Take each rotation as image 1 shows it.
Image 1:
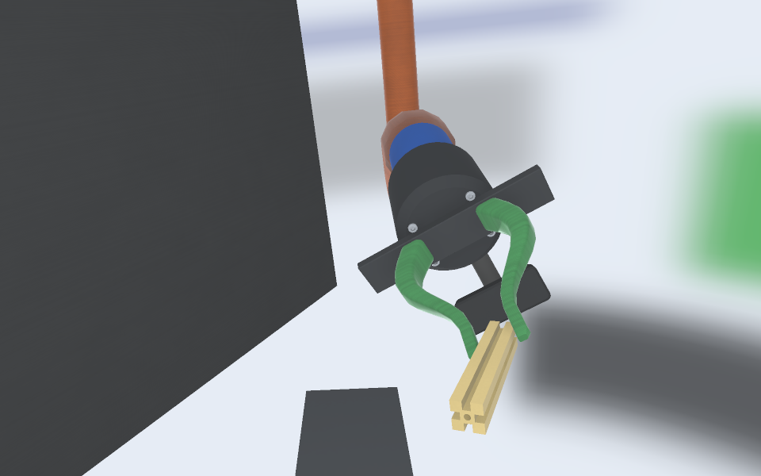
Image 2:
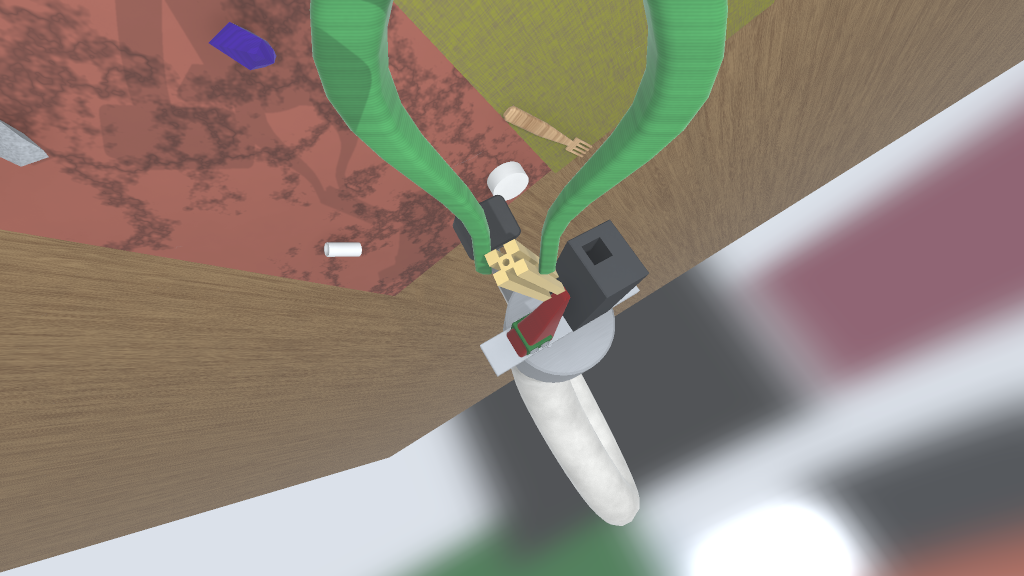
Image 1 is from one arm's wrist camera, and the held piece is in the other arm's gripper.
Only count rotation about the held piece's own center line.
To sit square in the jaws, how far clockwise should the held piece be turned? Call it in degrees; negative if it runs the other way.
-24

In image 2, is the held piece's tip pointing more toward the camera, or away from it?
away
